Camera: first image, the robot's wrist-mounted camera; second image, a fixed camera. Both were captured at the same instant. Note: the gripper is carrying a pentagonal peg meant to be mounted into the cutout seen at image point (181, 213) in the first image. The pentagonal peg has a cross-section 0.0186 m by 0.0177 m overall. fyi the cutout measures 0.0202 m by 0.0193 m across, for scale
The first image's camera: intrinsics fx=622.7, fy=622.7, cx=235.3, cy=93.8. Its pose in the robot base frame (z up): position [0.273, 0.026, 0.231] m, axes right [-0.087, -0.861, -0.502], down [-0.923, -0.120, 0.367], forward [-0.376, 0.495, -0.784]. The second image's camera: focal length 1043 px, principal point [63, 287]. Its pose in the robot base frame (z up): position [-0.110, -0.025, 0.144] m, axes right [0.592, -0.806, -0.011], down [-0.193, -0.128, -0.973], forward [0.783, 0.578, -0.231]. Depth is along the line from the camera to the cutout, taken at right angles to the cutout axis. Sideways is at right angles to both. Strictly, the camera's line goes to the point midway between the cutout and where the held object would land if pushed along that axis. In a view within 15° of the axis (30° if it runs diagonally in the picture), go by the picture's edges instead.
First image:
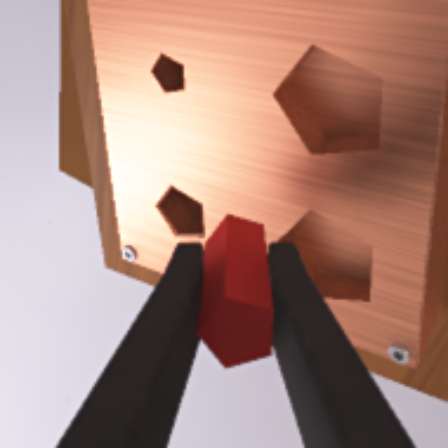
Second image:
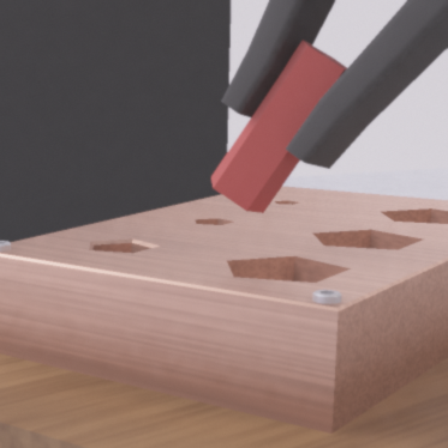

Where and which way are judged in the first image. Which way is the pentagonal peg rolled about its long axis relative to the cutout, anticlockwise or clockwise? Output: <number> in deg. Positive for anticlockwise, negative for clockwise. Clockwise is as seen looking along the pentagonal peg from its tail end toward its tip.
1
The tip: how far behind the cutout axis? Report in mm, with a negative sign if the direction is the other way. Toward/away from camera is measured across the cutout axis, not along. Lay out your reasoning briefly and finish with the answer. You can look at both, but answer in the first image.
The first image: tip at [237, 242], cutout at [181, 213]
The second image: tip at [235, 196], cutout at [121, 245]
Let g be the gap along the axis, d the offset away from the first image's camera, and s the offset downward in the first image
s ≈ 19.3 mm
In the first image it looks -7.0 mm out along the axis: 0.76 g + 0.65 d - 0.04 s = -7.0
In the second image it looks 33.1 mm across the axis (right is positive): -0.97 d + 0.26 s = 33.1
Solving: g = 16.6 mm, d = -29.0 mm
Final answer: -29.0
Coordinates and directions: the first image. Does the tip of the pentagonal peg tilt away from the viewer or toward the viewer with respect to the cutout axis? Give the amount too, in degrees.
away, 29°
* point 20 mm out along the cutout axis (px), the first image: [147, 245]
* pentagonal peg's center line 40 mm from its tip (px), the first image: [238, 317]
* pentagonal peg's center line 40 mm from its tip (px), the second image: [315, 78]
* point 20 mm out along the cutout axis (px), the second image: [121, 180]
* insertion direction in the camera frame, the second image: [0.01, 0.97, 0.23]
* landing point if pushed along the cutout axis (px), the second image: [233, 253]
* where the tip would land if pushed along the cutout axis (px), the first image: [263, 213]
